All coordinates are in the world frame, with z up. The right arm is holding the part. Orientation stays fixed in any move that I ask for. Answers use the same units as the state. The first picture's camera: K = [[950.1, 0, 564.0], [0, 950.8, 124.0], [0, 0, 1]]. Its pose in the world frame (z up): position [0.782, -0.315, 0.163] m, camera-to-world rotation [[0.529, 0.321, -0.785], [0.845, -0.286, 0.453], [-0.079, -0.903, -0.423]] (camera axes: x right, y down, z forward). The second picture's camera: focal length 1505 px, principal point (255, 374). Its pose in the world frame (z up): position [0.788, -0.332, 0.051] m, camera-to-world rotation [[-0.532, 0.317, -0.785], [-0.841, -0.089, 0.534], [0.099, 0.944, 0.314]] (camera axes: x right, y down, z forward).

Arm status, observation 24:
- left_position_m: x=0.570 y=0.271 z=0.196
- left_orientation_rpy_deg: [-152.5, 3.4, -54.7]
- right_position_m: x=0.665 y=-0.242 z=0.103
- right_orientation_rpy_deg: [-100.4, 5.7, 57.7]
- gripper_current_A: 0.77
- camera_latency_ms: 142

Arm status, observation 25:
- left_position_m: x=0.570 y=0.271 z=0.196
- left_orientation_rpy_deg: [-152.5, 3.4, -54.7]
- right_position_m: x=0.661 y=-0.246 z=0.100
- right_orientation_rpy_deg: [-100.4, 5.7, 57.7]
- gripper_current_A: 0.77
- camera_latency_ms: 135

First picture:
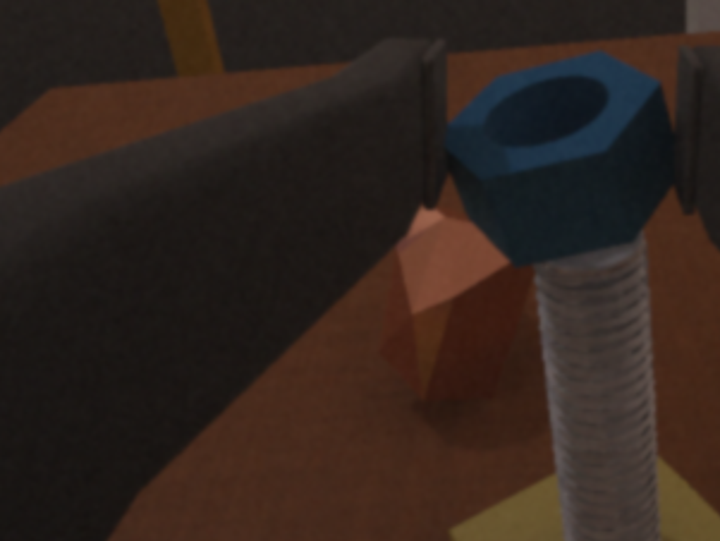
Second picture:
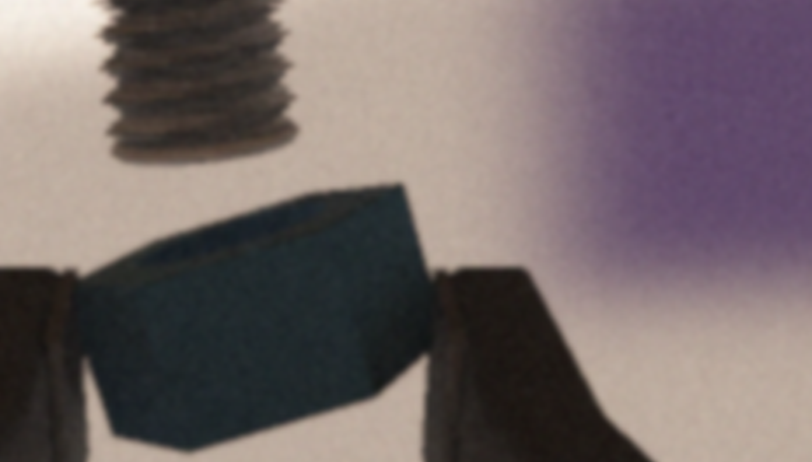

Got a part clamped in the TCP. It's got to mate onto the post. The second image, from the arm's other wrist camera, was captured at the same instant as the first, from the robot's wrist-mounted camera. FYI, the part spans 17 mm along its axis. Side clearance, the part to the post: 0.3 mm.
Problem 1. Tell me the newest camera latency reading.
135 ms

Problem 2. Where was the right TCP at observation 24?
x=0.665 y=-0.242 z=0.103

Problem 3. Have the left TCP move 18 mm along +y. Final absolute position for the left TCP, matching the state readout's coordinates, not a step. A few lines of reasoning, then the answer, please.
Now at x=0.570 y=0.271 z=0.196
Move by x=0.000 y=0.018 z=0.000
x: 0.570 + 0.000 = 0.570
y: 0.271 + 0.018 = 0.289
z: 0.196 + 0.000 = 0.196
Final answer: x=0.570 y=0.289 z=0.196

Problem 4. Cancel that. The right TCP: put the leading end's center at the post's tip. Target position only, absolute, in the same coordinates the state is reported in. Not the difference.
x=0.661 y=-0.244 z=0.091
